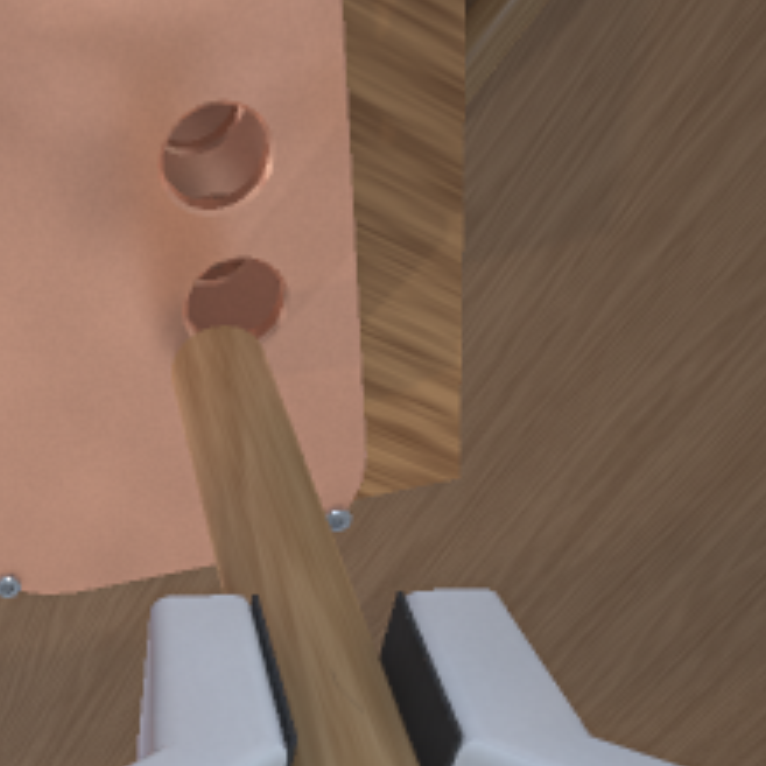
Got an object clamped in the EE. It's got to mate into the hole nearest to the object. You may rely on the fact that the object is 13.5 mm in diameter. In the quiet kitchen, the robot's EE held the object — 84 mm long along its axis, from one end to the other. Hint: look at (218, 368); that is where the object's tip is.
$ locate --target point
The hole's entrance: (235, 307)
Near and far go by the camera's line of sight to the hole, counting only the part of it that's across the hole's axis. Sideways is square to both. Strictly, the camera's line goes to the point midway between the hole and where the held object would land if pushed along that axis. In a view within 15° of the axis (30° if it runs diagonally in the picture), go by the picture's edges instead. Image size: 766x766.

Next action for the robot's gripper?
Move the object 4.9 mm to the right and 4.9 mm toward the viewer. Then guide it straight in.
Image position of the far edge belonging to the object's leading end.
(231, 405)
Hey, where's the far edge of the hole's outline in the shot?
(248, 346)
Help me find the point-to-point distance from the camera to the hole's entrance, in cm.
16.9 cm
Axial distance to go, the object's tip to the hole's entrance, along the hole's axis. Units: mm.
6.0 mm
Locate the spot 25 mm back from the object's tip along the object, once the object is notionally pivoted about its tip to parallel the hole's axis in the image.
(250, 472)
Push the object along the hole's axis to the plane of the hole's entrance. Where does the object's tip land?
(212, 347)
